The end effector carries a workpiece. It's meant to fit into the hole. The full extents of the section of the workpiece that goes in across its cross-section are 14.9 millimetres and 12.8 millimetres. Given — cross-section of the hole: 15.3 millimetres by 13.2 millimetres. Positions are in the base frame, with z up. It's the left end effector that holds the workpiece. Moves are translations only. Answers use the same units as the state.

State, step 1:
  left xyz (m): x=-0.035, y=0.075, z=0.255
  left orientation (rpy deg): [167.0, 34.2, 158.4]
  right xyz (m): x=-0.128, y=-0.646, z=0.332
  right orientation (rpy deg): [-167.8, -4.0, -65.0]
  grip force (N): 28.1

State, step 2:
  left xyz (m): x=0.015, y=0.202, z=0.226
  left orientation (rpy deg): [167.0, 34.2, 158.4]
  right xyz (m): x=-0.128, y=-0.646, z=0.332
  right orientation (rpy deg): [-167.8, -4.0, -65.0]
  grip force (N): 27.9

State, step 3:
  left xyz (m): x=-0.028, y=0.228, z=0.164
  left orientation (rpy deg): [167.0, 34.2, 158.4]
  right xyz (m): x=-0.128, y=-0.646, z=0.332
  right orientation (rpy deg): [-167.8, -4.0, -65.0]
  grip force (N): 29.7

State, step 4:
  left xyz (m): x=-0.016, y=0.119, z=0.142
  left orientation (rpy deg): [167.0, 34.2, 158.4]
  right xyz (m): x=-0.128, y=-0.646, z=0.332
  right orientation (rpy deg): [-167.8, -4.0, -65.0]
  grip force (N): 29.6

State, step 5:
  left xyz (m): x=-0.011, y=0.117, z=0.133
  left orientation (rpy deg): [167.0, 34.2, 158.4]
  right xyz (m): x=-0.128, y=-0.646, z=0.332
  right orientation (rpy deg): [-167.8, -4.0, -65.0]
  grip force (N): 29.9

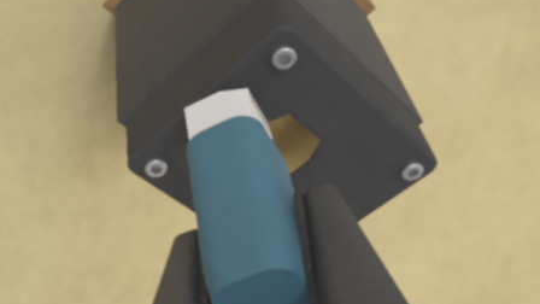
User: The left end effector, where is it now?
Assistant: x=-0.011, y=0.117, z=0.133
